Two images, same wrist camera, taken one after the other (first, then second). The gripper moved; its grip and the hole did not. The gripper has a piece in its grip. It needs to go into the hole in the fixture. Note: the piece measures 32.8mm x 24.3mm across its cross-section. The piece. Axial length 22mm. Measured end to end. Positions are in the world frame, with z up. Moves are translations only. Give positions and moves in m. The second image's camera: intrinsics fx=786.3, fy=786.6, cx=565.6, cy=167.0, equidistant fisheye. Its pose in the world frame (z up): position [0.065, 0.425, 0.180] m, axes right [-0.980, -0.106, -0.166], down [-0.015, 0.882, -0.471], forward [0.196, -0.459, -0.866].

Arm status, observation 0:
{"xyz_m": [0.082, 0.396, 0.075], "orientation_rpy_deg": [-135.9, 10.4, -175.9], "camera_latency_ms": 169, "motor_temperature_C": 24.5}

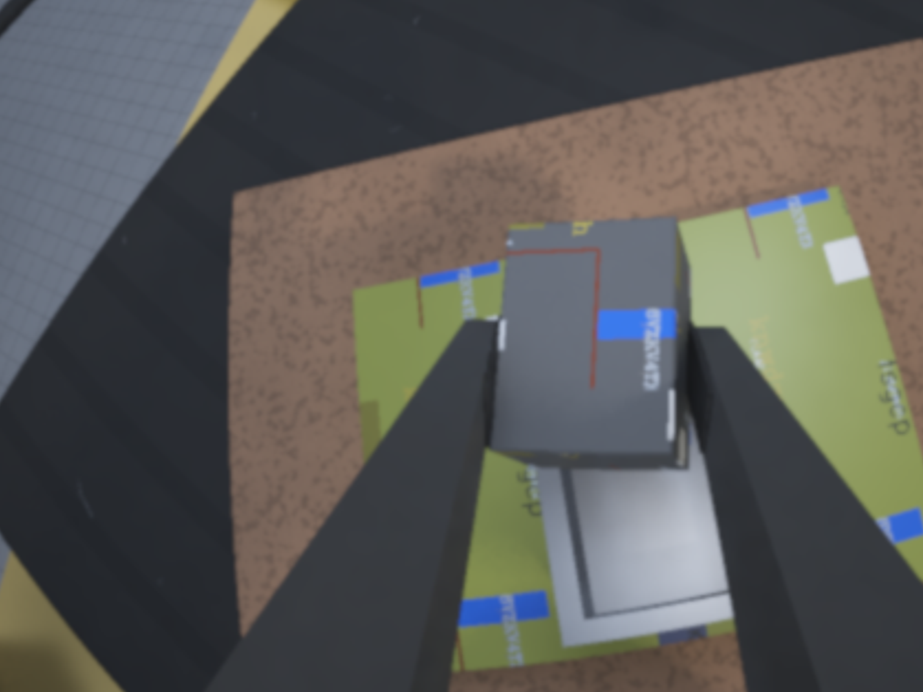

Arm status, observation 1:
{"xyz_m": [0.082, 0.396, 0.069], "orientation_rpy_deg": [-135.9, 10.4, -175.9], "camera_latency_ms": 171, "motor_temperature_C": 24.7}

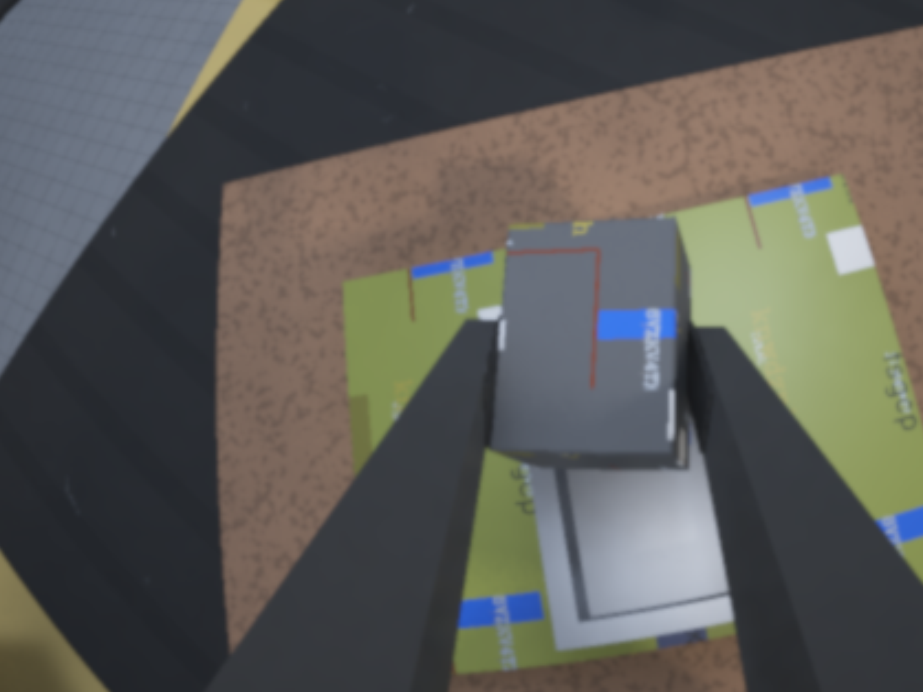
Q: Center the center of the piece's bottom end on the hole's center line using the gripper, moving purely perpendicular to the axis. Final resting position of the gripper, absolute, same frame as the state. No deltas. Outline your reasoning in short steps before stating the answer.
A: Now at [0.082, 0.396, 0.069]
Move by [-0.006, 0.021, 0.000]
x: 0.082 - 0.006 = 0.076
y: 0.396 + 0.021 = 0.417
z: 0.069 + 0.000 = 0.069
Answer: [0.076, 0.417, 0.069]

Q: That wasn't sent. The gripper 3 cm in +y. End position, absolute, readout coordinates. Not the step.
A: [0.082, 0.426, 0.069]
